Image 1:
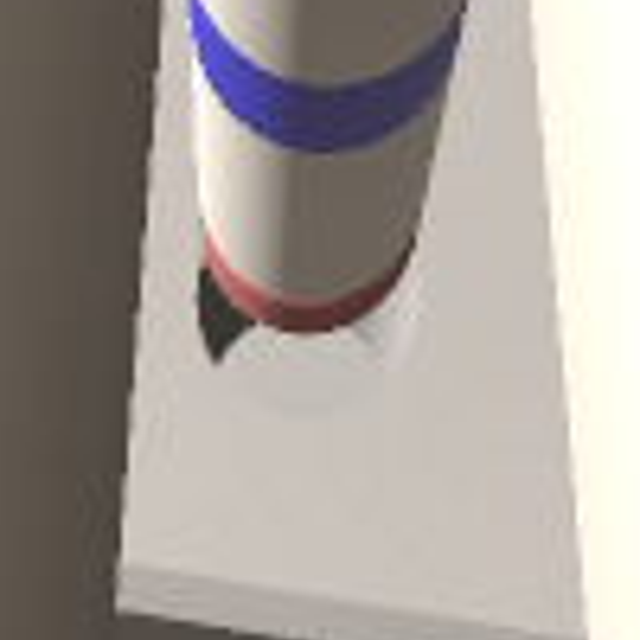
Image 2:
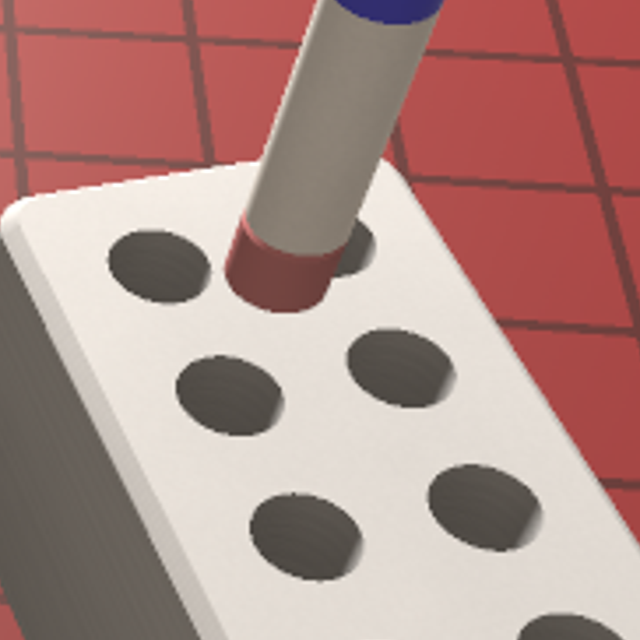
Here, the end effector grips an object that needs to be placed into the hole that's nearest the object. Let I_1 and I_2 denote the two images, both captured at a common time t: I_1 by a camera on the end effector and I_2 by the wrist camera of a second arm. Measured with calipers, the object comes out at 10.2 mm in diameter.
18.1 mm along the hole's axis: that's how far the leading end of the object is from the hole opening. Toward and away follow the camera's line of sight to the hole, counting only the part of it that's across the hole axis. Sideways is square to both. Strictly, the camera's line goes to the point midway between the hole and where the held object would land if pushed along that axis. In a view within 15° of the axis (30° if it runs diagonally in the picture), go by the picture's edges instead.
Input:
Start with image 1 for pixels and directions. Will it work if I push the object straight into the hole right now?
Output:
Yes. It's lined up and straight, so slide it straight in.
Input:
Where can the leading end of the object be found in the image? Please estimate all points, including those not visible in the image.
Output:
(309, 215)
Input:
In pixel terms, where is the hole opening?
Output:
(308, 291)
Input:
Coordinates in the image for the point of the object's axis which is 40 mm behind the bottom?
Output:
(327, 10)
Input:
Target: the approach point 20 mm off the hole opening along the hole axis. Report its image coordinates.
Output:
(314, 213)
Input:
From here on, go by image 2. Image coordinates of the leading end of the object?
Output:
(273, 282)
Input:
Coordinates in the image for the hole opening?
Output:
(230, 395)
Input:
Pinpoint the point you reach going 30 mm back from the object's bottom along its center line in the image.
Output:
(352, 73)
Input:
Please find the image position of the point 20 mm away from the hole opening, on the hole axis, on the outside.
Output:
(277, 272)
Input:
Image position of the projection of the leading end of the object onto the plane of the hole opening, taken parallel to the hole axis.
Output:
(231, 393)
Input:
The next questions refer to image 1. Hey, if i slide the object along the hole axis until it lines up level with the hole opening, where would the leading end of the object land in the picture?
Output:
(303, 285)
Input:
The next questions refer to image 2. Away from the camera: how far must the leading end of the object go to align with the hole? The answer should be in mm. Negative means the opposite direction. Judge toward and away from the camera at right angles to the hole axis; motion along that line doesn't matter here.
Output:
-0.3
